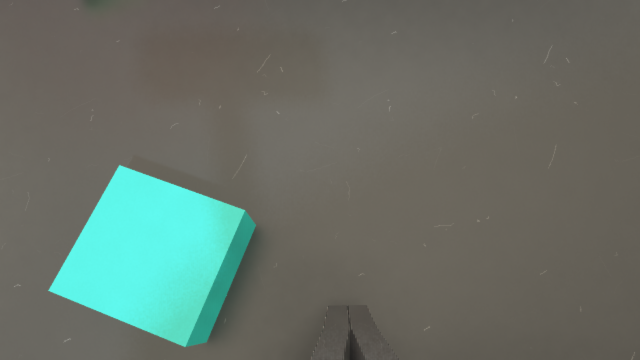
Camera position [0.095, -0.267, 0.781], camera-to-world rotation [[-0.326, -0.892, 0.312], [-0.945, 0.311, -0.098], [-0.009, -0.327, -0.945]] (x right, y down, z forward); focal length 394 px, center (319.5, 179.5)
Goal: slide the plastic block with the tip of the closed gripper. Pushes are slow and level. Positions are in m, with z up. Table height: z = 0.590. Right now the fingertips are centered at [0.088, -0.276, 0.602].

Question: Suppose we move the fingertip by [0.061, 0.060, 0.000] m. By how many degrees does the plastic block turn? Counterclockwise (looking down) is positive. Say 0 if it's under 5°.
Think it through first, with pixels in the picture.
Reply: The push goes from [347, 324] to [178, 236].
In the picture, it goes mostly left.
The center of mass is at [163, 254].
The push's line passes above the center of mass.
Pushing left, above the center of mass, turns it counterclockwise.
Answer: 16

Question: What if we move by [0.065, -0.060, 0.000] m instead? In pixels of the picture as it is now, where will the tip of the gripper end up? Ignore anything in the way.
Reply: [415, 150]

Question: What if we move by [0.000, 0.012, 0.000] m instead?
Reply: [321, 333]
